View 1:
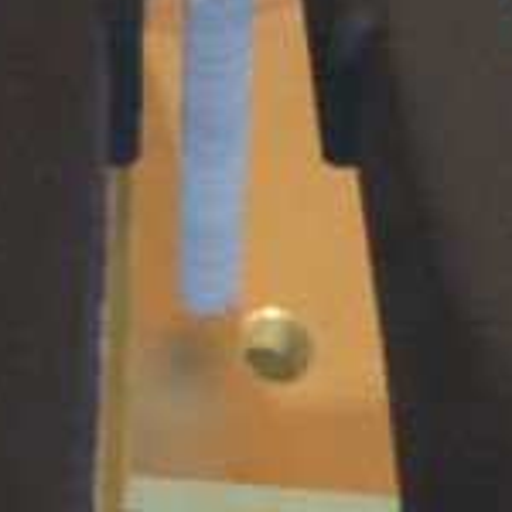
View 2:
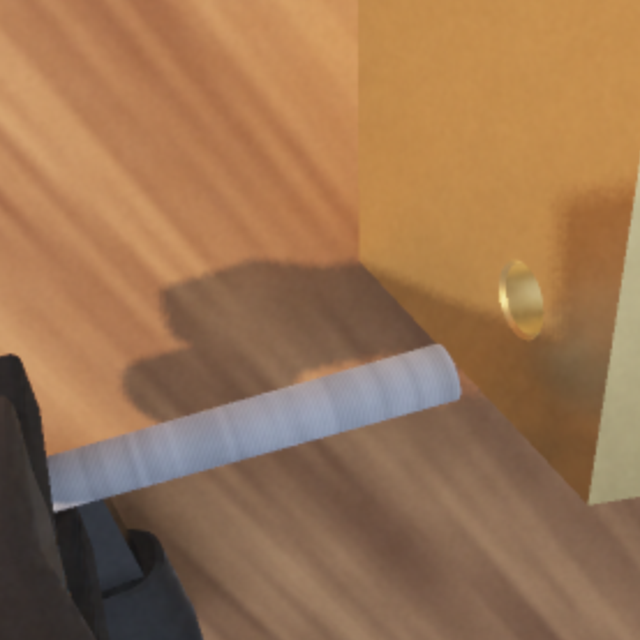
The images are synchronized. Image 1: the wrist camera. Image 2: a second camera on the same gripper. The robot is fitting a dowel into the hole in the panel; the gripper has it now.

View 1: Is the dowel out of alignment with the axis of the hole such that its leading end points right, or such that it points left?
right
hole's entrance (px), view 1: (276, 345)
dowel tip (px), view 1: (206, 286)
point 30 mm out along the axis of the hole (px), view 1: (355, 99)
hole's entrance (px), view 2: (520, 300)
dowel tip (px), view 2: (446, 371)
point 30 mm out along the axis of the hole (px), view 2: (153, 368)
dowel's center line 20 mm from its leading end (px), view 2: (219, 436)
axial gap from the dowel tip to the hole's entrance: 4.9 mm
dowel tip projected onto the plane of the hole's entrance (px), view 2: (505, 361)
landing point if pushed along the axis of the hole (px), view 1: (197, 322)
